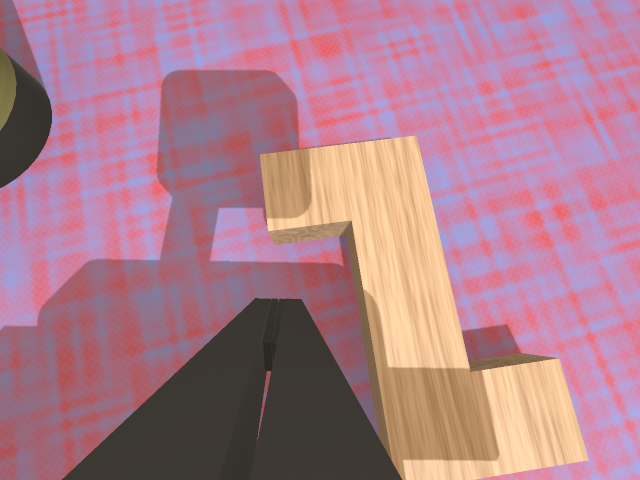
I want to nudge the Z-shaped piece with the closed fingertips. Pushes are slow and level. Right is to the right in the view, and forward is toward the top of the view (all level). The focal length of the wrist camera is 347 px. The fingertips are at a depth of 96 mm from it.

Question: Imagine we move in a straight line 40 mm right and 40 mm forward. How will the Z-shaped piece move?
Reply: It slides, and turns clockwise by about 20° (seen from above).

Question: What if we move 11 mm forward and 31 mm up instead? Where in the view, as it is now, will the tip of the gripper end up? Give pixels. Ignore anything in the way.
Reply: (265, 249)

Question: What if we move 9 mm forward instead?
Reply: (280, 280)

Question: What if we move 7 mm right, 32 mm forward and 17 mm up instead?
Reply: (303, 178)

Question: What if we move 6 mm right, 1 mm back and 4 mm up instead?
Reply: (299, 316)

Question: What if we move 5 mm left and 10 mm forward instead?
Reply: (263, 277)

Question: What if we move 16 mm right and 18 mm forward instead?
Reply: (336, 249)
